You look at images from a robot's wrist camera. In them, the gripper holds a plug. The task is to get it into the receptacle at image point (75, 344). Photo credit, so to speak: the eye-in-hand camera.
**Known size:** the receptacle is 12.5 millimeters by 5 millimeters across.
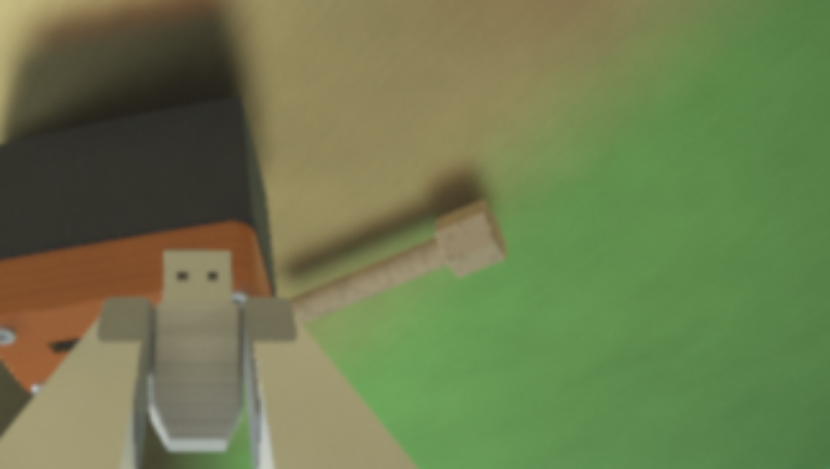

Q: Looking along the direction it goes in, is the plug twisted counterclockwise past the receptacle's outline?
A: No.
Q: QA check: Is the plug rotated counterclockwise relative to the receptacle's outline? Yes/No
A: No
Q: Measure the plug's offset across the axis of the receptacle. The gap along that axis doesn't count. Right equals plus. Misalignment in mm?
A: 24.4 mm
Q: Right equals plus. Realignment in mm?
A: -24.4 mm
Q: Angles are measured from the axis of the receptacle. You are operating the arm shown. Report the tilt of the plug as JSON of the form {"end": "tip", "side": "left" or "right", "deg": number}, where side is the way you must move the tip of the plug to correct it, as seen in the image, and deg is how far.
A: {"end": "tip", "side": "left", "deg": 2}
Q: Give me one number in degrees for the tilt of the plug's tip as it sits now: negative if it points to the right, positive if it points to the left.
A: -2°
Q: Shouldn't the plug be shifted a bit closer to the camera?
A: No
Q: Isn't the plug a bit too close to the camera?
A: Yes
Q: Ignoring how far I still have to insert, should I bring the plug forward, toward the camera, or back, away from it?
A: I should bring it back.
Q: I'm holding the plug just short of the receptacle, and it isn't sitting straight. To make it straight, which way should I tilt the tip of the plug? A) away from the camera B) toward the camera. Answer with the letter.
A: A
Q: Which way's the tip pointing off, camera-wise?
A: Toward the camera.
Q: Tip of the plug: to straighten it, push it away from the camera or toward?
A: Away
